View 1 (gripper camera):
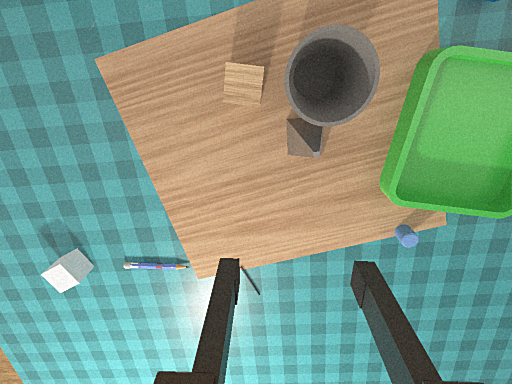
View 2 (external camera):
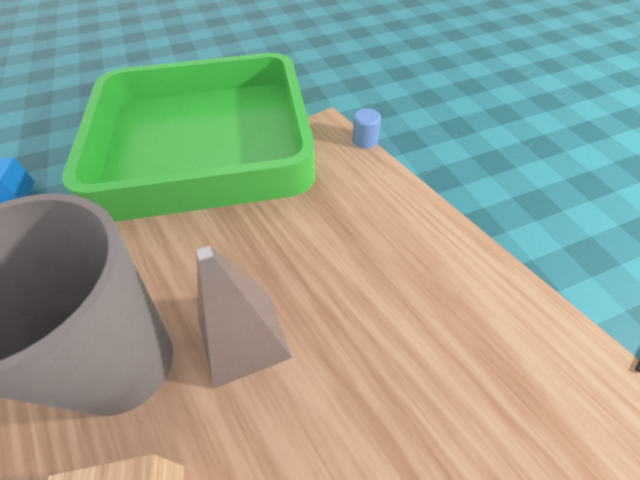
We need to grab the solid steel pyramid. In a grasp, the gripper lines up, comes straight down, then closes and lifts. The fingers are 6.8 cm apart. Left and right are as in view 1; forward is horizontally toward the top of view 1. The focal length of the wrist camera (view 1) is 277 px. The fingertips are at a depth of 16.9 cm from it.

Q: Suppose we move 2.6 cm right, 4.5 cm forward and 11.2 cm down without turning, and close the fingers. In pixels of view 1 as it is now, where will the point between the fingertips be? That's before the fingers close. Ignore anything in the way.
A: [314, 151]

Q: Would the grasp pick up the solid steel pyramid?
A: Yes.
